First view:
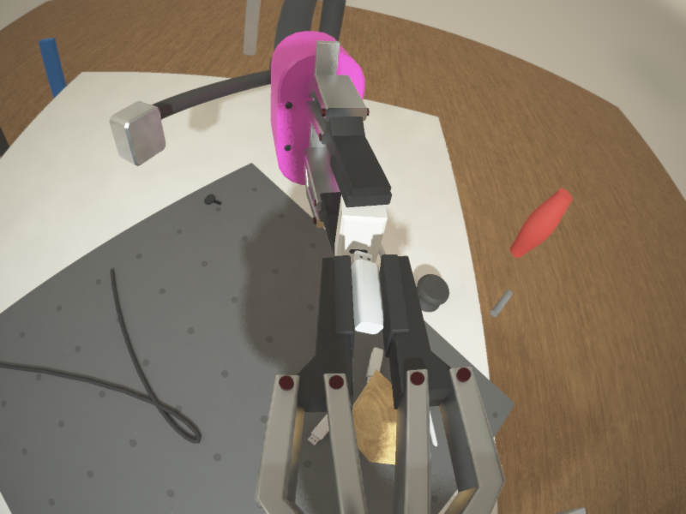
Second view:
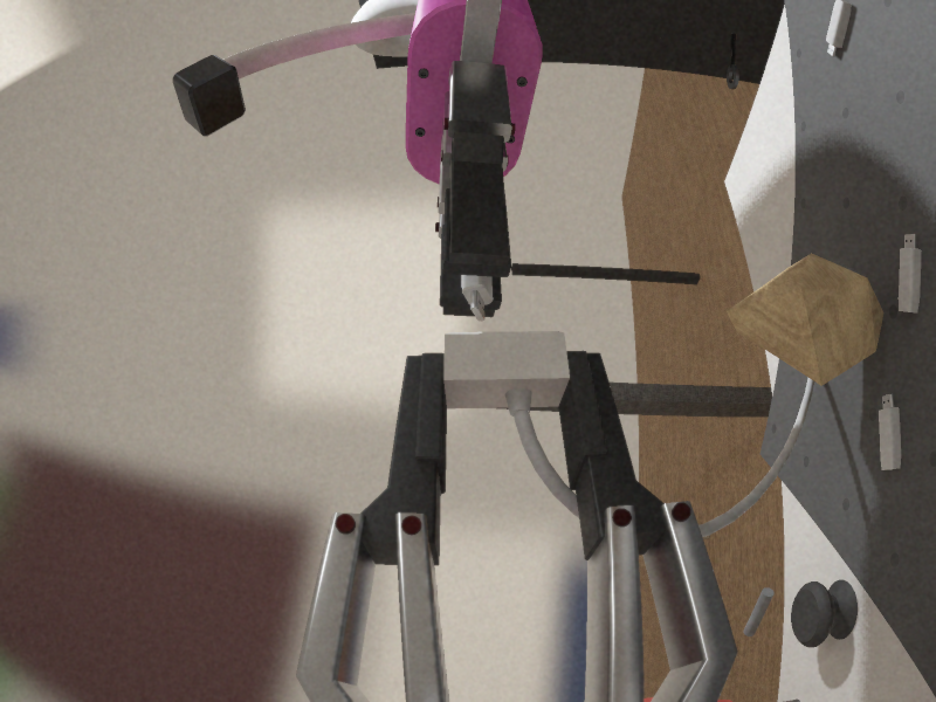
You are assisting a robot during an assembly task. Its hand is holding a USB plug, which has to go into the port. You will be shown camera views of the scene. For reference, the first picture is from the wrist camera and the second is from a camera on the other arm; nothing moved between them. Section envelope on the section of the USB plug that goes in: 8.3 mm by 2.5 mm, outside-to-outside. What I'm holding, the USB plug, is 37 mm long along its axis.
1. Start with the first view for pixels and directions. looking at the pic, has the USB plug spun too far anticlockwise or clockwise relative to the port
clockwise
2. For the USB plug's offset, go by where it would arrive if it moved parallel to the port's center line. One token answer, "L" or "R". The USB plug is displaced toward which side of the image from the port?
R
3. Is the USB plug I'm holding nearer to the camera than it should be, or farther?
It's nearer than it should be.
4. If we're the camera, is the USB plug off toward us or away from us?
toward us
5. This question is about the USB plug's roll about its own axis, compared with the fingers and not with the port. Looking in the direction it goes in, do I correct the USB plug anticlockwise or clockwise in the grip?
anticlockwise
